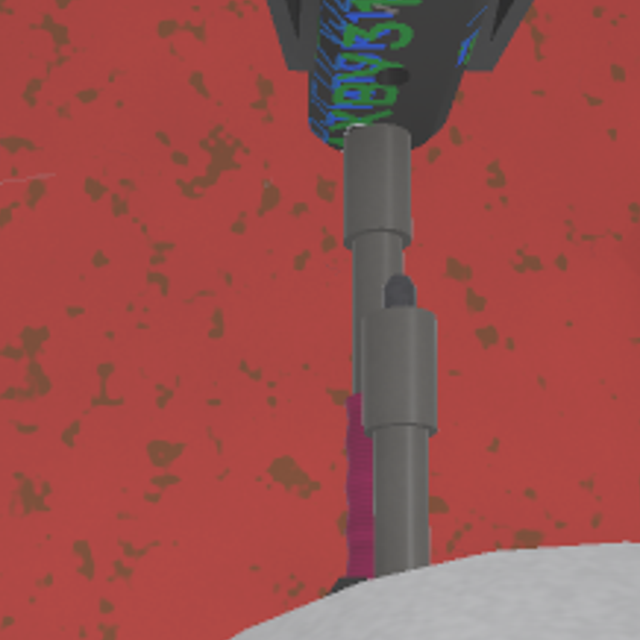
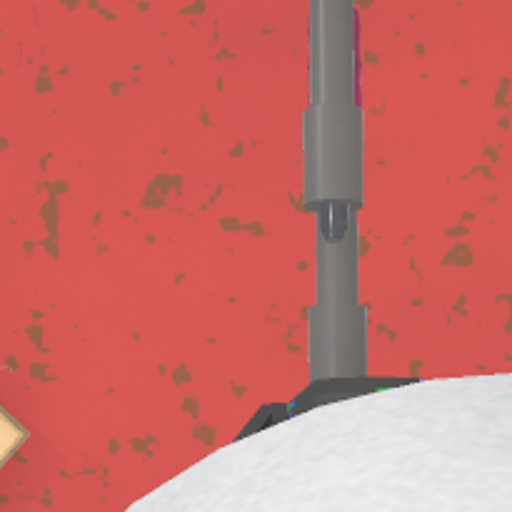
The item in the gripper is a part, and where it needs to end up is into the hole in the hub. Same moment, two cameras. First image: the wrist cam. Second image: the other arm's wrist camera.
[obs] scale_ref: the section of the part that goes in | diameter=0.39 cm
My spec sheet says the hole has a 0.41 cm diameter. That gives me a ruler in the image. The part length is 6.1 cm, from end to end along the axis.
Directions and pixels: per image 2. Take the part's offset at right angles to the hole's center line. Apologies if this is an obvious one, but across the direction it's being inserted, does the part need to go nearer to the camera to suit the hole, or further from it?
nearer
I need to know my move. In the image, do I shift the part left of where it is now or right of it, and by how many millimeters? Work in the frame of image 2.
Right of it, 2.2 mm
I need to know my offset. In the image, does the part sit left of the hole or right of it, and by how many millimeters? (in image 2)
Left of it, 2.2 mm
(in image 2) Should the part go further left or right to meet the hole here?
right
